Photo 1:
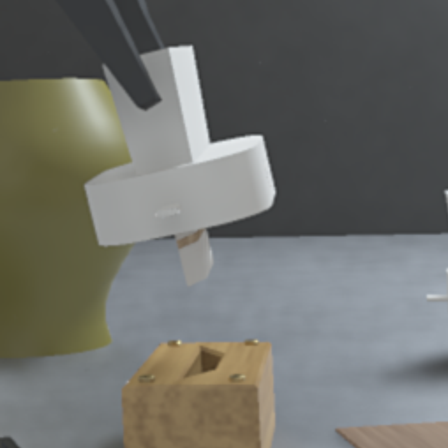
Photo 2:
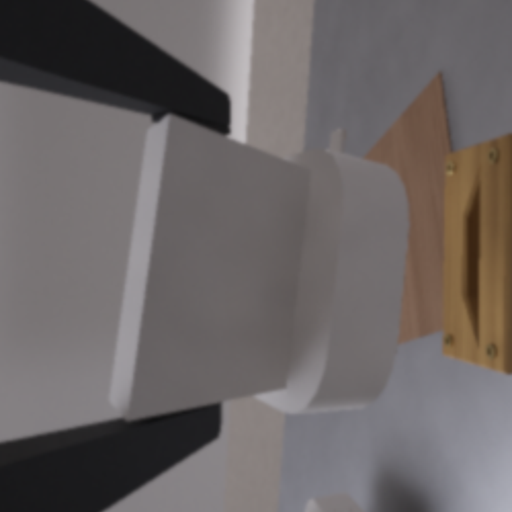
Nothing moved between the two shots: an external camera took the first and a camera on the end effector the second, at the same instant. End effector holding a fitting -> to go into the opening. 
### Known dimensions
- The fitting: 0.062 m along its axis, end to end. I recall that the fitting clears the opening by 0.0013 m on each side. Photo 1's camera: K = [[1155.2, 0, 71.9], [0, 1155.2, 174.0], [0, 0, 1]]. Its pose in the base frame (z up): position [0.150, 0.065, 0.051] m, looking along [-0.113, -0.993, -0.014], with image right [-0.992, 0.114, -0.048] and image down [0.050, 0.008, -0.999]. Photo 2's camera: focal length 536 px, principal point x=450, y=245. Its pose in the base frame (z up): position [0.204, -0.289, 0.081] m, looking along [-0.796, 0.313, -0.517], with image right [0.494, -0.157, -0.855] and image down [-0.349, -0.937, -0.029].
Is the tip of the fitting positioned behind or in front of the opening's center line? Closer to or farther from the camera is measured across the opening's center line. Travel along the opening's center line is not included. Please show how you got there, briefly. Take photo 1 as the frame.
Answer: Photo 1: tip at x=202, y=271, opening at x=204, y=361
Photo 2: tip at x=398, y=286, opening at x=470, y=255
Let g be the gap along the axis, d the offset away from photo 1's camera, and s the offset to the right in photo 1
s ≈ 0.6 mm
In photo 1 it looks 24.7 mm out along the axis: 0.98 g + 0.18 d = 24.7
In photo 2 it looks 9.0 mm across the axis (down is positive): 0.99 d + 0.13 s = 9.0
Solving: g = 23.5 mm, d = 9.0 mm
Answer: Behind
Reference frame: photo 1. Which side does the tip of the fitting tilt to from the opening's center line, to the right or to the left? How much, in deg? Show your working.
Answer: Tip at x=202, y=271
50 mm back along its center line: x=161, y=97
If it were straight, that would be at x=194, y=93
The difference has a component of 33.3 px to the left
At about 3.61 px/mm, that's 33.3 / 3.61 = 9.2 mm
Its rear end leans asin(9.2 / 50) = 11° that way, so its tip points to the right
Answer: 11° right
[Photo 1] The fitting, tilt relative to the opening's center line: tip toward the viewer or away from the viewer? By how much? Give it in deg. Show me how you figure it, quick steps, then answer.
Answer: If it were straight, the fitting would be seen about 84° from end-on
It's seen about 80° from end-on
Its rear end leans 84 - 80 = 4° toward the viewer, so its tip points away from the viewer
Answer: 4° away
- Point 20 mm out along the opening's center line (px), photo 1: x=201, y=287
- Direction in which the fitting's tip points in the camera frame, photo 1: [0.24, 0.97, 0.07]
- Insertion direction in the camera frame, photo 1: [0.05, 1.00, 0.01]
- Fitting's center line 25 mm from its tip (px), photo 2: x=313, y=279
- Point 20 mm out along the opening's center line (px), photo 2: x=409, y=253
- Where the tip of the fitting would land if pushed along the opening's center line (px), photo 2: x=471, y=286
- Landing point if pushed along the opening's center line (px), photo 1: x=206, y=355
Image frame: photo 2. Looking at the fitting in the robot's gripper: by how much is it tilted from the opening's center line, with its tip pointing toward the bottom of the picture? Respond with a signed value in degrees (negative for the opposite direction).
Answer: 5
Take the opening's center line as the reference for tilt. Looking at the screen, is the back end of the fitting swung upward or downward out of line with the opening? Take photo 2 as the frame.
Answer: upward
